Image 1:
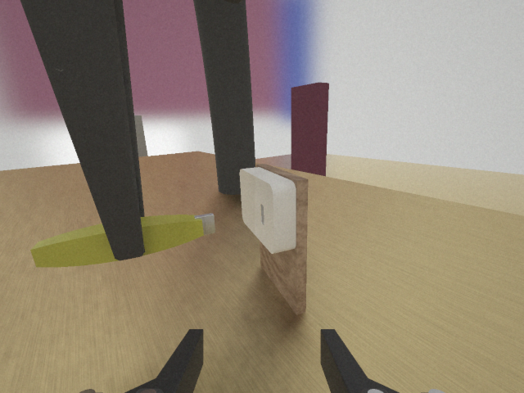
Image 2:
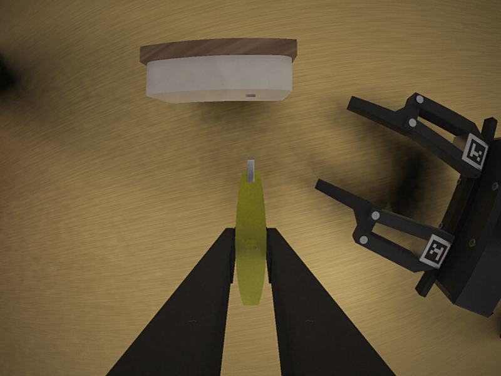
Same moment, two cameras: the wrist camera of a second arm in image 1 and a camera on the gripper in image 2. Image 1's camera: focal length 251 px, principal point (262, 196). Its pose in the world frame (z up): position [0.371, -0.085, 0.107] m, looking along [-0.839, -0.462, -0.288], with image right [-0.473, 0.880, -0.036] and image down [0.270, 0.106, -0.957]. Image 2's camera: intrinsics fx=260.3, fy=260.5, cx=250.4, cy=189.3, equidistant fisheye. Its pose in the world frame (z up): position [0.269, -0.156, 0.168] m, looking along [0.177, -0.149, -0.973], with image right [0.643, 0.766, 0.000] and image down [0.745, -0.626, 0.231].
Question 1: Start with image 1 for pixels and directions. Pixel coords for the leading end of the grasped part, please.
(214, 222)
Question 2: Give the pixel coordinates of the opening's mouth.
(262, 214)
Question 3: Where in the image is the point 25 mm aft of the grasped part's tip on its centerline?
(161, 232)
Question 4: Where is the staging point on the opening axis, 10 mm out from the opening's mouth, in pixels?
(244, 217)
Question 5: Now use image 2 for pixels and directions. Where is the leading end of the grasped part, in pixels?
(250, 158)
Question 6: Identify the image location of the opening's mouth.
(250, 96)
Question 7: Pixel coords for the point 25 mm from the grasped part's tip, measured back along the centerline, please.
(250, 214)
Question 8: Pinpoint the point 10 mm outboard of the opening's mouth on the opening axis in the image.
(250, 119)
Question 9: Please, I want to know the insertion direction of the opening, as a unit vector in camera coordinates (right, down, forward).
[0.00, -0.97, -0.23]
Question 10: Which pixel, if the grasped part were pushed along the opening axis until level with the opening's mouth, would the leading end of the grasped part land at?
(250, 96)
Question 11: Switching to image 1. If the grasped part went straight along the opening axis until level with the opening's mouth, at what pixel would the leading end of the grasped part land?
(262, 214)
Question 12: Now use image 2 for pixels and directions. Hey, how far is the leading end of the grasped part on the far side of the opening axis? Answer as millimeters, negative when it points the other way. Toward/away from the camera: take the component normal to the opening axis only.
0.0
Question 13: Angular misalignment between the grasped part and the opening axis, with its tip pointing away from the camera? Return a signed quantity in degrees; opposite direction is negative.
0
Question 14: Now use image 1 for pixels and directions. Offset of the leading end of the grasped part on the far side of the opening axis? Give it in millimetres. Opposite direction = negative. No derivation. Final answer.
0.0
